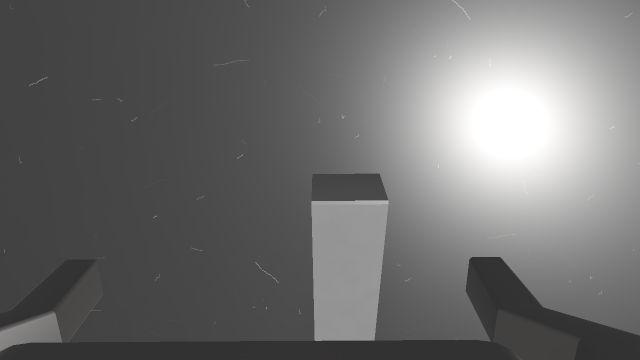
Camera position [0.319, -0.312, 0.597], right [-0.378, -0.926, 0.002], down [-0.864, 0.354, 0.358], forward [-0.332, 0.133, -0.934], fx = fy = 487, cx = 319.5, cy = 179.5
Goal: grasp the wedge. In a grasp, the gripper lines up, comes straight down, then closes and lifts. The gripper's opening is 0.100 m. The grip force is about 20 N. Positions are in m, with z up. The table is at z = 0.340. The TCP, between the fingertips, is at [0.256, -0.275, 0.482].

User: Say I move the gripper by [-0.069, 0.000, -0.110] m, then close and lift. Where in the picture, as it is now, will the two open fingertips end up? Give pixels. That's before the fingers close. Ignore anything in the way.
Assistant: [256, 268] and [444, 266]

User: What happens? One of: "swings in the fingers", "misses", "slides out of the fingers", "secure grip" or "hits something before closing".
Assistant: misses

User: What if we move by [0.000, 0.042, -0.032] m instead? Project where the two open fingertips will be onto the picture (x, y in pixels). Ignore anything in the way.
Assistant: [34, 266] and [323, 265]

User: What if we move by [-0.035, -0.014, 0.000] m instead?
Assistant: [204, 357] and [546, 355]

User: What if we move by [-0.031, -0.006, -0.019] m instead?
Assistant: [190, 314] and [494, 312]
